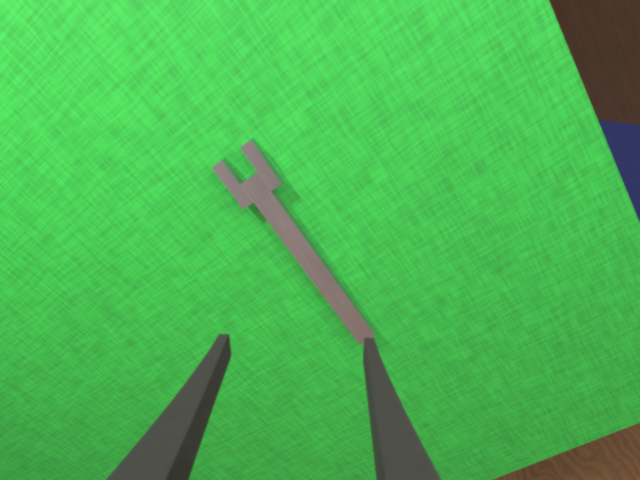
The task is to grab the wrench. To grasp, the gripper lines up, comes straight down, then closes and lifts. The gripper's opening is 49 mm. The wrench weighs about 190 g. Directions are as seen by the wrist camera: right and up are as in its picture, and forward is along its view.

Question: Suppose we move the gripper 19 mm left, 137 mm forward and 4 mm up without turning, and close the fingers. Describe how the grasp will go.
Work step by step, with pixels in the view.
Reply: Open fingertips: (251, 286) and (315, 287)
Their height above the table: 2 mm
Way in: a finger hits the wrench at (319, 290).
Answer: A finger hits the wrench on the way in.

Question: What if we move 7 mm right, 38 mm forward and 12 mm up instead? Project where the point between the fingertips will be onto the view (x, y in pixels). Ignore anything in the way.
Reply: (316, 296)
